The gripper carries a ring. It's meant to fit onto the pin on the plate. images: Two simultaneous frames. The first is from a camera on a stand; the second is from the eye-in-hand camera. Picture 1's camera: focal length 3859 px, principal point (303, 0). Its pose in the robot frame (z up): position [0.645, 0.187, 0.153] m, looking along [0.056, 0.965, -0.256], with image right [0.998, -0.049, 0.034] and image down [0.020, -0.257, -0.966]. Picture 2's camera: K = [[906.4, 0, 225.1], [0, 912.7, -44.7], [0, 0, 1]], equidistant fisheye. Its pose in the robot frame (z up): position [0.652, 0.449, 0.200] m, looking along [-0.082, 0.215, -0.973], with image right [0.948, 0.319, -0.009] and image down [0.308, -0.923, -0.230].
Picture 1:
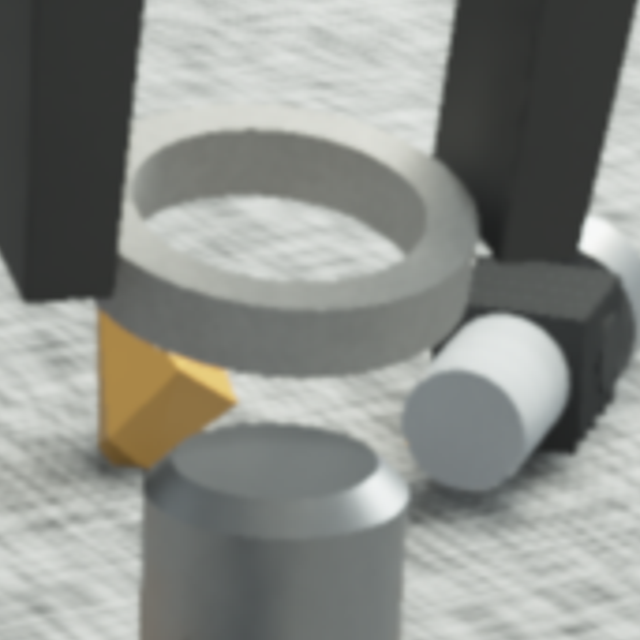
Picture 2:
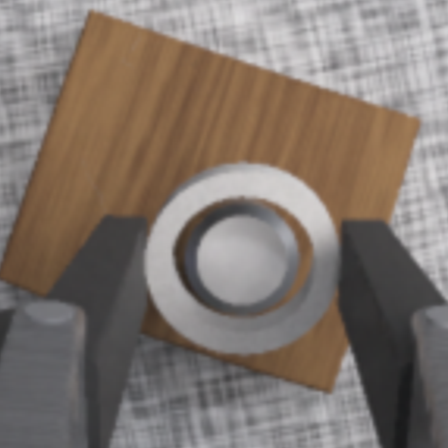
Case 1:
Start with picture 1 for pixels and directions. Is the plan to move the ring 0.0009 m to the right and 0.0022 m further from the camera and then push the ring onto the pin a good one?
No. That move goes the wrong way. Swing the ring's back end 5 degrees to the left and 12 degrees further from the camera, pivoting on its leading end. Shift the ring 0.0009 m to the right and 0.0022 m nearer to the camera. Then slide it straight on.
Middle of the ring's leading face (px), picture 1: (269, 272)
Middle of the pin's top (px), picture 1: (276, 459)
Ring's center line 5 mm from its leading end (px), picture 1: (278, 209)
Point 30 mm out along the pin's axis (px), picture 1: (290, 40)
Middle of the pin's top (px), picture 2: (242, 260)
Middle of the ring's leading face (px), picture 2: (242, 253)
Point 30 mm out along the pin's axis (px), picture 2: (244, 284)
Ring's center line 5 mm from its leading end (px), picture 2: (243, 264)
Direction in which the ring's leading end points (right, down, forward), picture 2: [0.01, 0.00, 1.00]
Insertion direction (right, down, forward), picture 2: [0.01, 0.23, 0.97]
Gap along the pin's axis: 0.0128 m
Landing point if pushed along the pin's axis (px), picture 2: (242, 246)
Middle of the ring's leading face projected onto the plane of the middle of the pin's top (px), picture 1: (264, 447)
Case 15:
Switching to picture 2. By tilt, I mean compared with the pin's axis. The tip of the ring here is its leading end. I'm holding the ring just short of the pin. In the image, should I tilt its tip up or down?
Down
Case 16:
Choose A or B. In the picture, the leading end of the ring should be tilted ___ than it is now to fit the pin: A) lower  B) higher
A
